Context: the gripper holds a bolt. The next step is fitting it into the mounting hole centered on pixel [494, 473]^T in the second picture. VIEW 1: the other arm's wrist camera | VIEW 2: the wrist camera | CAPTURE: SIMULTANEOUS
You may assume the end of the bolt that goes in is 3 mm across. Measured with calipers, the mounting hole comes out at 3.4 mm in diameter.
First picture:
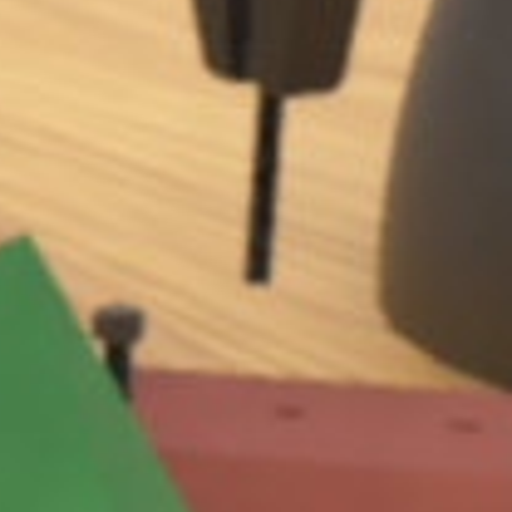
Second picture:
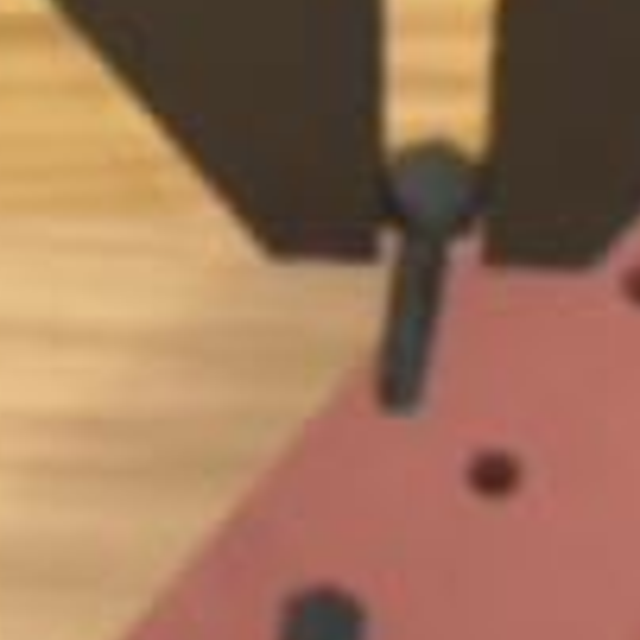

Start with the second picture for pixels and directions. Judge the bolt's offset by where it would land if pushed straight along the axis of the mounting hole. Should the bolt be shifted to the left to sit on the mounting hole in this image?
No
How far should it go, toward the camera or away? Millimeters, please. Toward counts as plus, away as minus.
-1.0 mm
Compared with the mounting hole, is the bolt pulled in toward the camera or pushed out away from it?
Pulled in
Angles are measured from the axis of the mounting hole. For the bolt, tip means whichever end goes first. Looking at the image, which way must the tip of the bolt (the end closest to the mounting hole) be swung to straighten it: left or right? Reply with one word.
right
